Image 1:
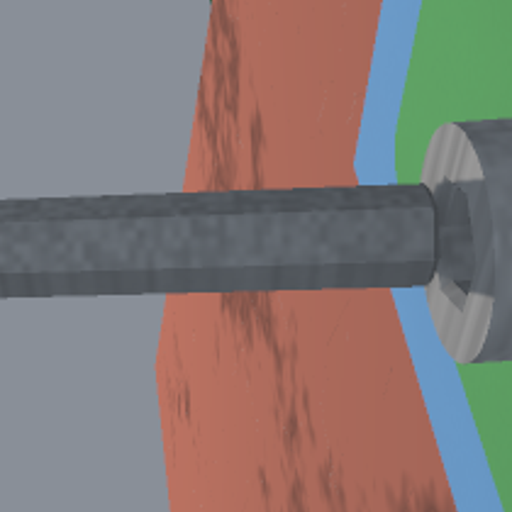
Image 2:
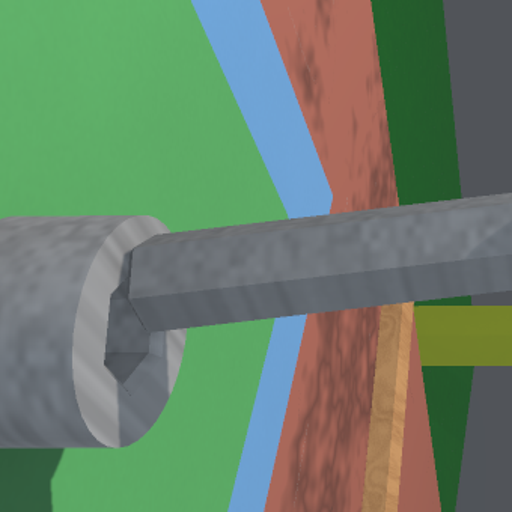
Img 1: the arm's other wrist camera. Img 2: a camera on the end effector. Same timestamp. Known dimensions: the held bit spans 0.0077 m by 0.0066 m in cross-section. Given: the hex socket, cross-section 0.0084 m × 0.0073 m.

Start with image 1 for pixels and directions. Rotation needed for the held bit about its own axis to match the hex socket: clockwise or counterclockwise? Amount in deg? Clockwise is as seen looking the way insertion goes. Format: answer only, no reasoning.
counterclockwise, 12°
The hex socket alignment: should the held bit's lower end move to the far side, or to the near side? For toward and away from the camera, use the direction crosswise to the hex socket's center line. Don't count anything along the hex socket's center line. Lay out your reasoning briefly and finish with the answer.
Image 1: tip at x=431, y=234, hex socket at x=453, y=243
Image 2: tip at x=146, y=283, hex socket at x=137, y=327
Let g be the gap along the axis, d the offset away from image 1's camera, and s the offset downward in image 1
s ≈ -0.8 mm
In image 1 it looks 1.4 mm out along the axis: 0.96 g + 0.29 d = 1.4
In image 2 it looks -3.3 mm across the axis (down is positive): -0.94 d + 0.35 s = -3.3
Solving: g = 0.5 mm, d = 3.2 mm
Answer: near side
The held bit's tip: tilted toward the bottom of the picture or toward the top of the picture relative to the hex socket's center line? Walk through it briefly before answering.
Tip at x=431, y=234
30 mm back along its center line: x=29, y=247
If it were straight, that would be at x=27, y=264
The difference has a component of 17.0 px toward the top of the picture
At about 13.1 px/mm, that's 17.0 / 13.1 = 1.3 mm
Its rear end leans asin(1.3 / 30) = 2° that way, so its tip points toward the bottom of the picture
Answer: down
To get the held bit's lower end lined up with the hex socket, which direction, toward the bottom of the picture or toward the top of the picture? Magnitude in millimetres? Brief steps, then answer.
Tip at x=431, y=234, hex socket at x=453, y=243
Gap along the axis ≈ 0.5 mm
Pushed straight in, it lands at x=438, y=234
Its miss has a component of 10.5 px toward the top of the picture
Scale that way ≈ 13.74 px/mm
Offset = 10.5 / 13.74 = 0.8 mm
Answer: down, 0.8 mm
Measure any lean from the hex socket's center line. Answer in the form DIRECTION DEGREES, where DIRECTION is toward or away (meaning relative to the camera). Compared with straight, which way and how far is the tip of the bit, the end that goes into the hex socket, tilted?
toward 6
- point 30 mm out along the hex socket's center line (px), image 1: x=34, y=274
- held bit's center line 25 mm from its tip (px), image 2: x=466, y=245
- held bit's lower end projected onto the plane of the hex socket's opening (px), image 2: x=139, y=283
